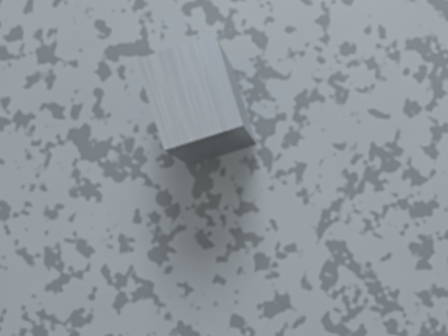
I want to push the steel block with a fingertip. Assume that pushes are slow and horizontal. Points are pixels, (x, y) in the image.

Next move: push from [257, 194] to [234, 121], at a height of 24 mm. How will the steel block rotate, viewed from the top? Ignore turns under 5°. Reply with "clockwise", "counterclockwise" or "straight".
counterclockwise

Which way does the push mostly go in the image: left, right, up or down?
up
